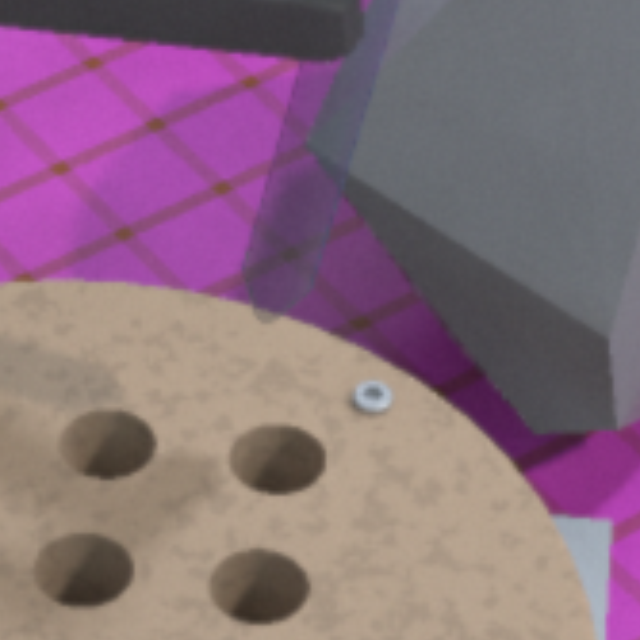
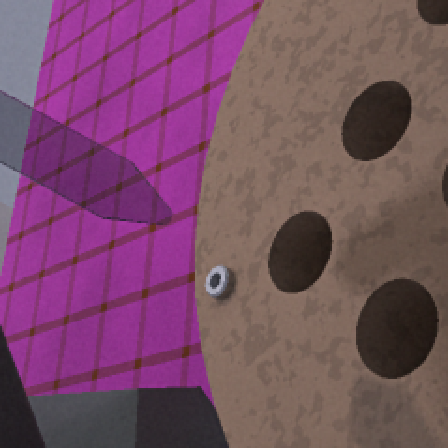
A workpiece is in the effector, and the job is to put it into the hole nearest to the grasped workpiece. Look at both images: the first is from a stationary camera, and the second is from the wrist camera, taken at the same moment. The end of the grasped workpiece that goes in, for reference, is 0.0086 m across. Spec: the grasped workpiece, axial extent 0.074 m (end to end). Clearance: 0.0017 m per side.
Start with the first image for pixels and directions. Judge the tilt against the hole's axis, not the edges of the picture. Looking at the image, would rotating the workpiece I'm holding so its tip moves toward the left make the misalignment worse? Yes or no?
Yes
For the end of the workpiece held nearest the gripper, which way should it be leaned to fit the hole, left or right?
left
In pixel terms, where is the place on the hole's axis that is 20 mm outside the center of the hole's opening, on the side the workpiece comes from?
(280, 343)
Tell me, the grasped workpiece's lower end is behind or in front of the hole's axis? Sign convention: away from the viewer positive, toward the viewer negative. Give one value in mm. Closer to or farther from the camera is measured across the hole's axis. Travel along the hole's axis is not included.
3.5
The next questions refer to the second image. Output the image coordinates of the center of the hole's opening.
(299, 251)
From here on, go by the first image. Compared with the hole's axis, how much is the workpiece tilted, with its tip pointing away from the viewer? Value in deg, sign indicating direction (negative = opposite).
2
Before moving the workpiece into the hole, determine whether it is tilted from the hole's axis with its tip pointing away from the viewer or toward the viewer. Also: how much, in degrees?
2° away
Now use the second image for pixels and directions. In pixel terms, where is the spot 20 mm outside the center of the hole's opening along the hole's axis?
(177, 192)
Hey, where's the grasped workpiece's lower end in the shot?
(168, 218)
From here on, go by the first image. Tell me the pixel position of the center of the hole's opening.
(277, 459)
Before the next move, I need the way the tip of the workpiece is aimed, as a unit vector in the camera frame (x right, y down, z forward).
[-0.15, 0.66, 0.74]
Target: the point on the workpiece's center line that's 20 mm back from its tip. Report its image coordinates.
(299, 200)
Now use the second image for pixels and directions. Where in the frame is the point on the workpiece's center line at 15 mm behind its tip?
(68, 163)
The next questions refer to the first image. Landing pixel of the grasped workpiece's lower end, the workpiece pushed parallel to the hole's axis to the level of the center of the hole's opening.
(262, 437)
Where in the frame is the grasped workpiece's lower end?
(265, 318)
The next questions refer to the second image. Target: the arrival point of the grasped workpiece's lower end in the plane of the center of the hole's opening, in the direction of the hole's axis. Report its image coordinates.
(295, 279)
